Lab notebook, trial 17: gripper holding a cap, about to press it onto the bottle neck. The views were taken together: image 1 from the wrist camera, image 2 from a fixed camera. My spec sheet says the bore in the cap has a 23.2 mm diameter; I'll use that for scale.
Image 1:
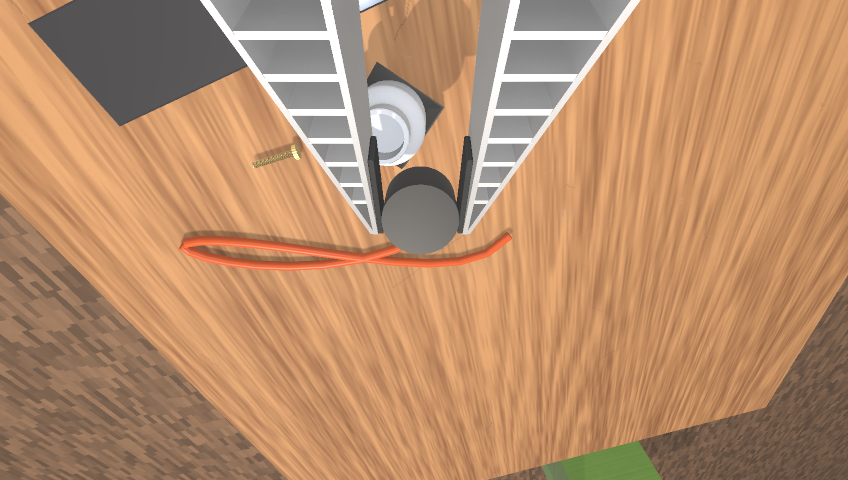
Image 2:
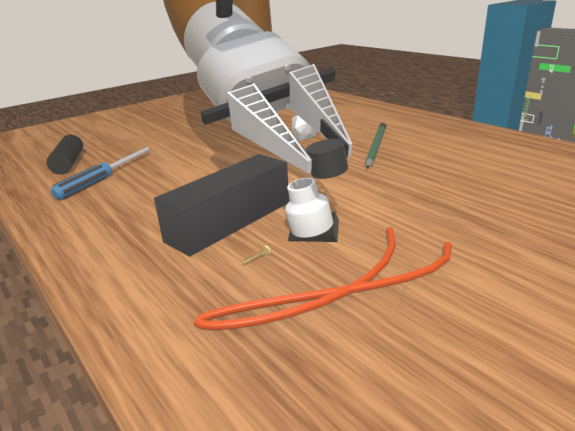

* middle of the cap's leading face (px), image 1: [420, 199]
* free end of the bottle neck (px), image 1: [381, 137]
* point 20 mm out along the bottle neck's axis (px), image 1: [374, 151]
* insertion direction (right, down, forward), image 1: [0.02, -0.47, 0.88]
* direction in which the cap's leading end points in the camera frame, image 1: [0.00, -0.49, 0.87]
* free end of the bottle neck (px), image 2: [301, 183]
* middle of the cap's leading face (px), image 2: [329, 170]
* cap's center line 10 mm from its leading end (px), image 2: [327, 157]
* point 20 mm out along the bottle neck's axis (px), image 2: [294, 159]
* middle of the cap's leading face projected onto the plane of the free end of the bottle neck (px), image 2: [332, 183]
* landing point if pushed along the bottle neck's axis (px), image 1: [420, 190]
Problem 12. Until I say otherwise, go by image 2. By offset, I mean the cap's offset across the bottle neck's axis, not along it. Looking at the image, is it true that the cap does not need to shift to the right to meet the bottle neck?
Yes
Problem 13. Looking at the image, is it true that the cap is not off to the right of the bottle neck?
No
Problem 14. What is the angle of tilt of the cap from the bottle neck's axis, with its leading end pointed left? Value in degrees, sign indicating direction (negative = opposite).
1.4
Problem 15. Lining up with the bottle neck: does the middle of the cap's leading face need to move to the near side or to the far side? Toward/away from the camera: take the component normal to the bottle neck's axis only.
far side
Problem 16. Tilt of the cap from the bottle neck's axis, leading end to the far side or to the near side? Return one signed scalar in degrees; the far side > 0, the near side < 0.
0.2
